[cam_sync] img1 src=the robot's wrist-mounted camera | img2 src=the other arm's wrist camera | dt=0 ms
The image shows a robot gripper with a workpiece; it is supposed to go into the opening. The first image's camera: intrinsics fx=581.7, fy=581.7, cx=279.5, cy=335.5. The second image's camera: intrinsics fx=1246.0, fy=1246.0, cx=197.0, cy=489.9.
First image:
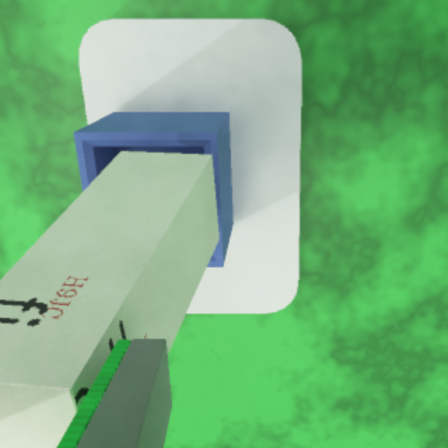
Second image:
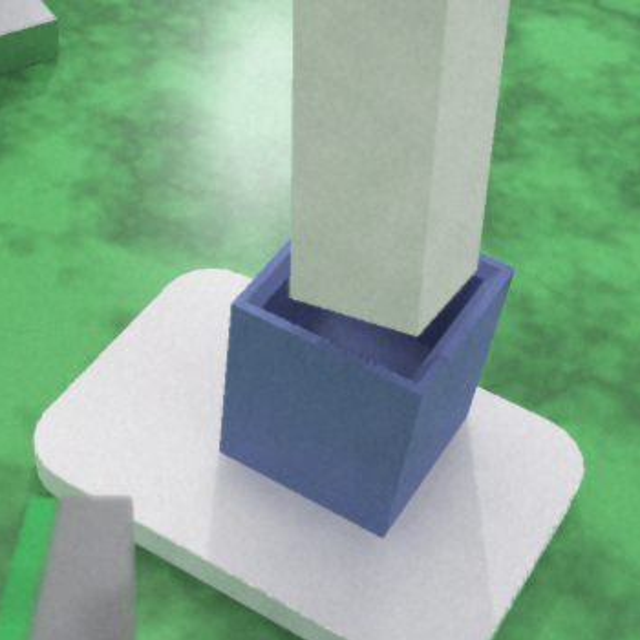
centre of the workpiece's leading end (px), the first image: [172, 196]
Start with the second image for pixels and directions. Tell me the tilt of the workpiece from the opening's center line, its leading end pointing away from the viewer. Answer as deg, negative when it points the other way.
-11
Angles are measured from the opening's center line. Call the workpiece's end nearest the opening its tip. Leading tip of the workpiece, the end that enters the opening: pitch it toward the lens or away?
Away
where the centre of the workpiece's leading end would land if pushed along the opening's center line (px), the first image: [177, 188]
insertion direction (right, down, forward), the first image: [0.00, -0.47, 0.88]
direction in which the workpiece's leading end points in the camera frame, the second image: [0.04, 0.75, 0.65]
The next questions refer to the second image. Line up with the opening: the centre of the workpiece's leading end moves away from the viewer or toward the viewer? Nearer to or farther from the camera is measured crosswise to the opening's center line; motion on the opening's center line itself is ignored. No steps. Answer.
away
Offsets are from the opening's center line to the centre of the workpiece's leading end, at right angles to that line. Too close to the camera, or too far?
Too close.
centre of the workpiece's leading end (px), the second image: [384, 284]
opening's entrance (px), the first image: [152, 203]
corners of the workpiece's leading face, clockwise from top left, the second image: [290, 298], [355, 237], [476, 270], [417, 337]
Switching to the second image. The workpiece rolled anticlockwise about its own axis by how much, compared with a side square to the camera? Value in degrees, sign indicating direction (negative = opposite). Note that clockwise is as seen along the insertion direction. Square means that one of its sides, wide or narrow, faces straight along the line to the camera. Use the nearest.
-25
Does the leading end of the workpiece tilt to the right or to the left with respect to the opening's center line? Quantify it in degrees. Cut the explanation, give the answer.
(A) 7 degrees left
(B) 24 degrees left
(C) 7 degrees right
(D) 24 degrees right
C
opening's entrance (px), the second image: [375, 285]
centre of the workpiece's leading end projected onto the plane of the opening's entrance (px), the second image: [377, 318]
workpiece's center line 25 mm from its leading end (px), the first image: [140, 245]
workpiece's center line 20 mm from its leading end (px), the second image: [391, 172]
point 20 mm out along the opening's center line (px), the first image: [136, 225]
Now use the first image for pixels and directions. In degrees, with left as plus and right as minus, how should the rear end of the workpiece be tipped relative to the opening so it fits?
-8°
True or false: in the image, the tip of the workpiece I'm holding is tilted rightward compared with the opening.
True
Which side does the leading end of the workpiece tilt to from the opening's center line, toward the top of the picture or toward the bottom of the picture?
up
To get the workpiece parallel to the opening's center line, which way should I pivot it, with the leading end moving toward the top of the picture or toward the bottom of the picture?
down
